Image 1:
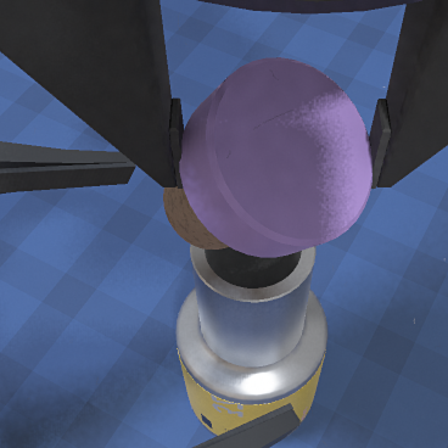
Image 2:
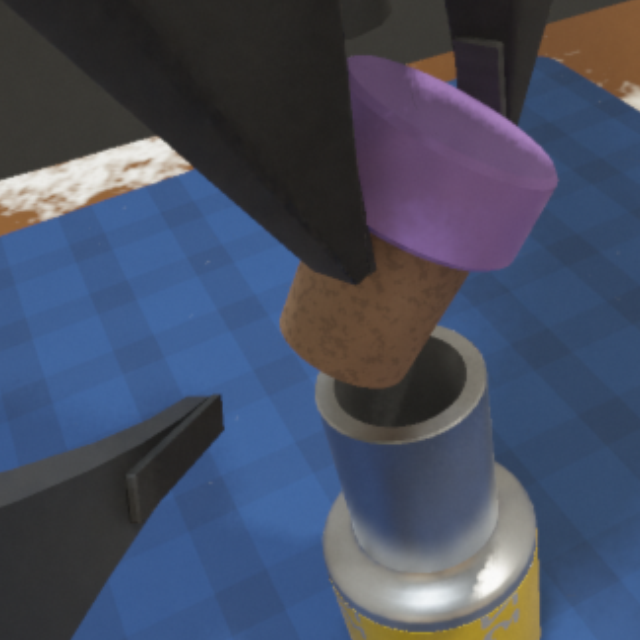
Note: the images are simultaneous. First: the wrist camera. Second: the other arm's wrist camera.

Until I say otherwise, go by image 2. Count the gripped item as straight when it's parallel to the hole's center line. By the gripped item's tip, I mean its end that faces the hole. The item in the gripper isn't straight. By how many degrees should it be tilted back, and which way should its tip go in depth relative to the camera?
5.6°, tip away from the camera
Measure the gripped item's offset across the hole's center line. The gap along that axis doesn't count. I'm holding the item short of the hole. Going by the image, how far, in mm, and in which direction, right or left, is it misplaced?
7.8 mm, left
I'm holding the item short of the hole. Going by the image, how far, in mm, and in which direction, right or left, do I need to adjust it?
7.8 mm, right
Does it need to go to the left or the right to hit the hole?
right
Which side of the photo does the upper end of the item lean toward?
The right.
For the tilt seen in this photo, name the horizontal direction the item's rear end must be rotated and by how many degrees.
Left, 33.6°
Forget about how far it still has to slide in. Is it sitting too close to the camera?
Yes
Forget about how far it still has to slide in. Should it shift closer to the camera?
No
